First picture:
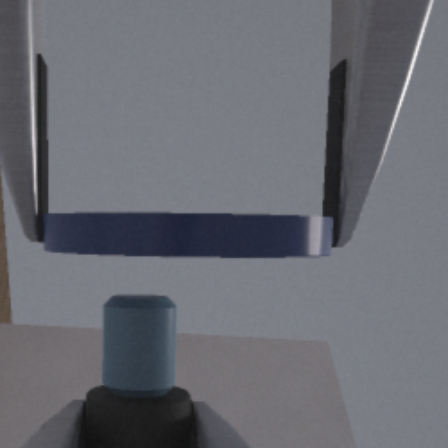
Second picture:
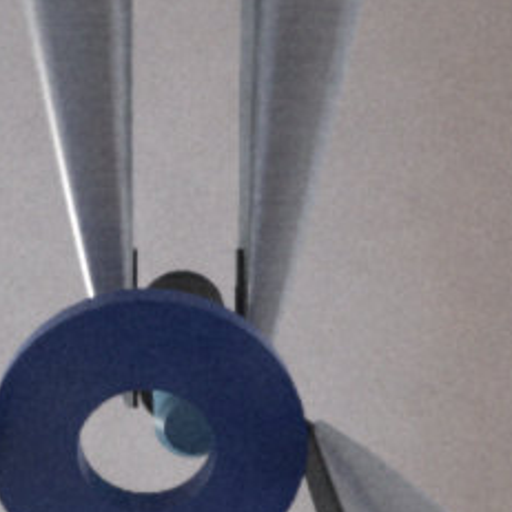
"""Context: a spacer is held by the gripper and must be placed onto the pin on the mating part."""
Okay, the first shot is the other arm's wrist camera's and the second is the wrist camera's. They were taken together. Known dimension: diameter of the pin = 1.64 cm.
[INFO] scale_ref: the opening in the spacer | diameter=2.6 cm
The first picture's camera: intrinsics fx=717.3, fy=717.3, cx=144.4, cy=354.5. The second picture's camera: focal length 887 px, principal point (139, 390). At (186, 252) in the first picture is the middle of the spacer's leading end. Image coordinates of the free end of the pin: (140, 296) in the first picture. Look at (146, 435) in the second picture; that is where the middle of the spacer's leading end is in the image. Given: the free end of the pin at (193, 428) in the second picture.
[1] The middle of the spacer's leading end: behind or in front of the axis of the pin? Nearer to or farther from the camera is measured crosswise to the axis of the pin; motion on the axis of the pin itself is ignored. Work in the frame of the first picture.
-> In front
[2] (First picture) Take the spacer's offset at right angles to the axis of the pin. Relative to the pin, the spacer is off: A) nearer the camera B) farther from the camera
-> A
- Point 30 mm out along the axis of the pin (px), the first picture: (142, 156)
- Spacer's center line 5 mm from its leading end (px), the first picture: (186, 228)
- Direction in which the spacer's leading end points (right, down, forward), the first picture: [-0.01, 0.99, 0.17]
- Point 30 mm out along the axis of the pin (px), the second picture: (202, 506)
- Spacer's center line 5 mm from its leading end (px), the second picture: (146, 447)
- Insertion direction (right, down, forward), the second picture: [0.01, -0.42, 0.91]
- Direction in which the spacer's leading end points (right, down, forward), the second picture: [0.00, -0.41, 0.91]
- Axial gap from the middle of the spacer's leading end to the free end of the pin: 9.8 mm
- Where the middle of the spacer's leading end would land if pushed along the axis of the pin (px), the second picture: (146, 412)
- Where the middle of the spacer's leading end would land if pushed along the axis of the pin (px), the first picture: (185, 298)
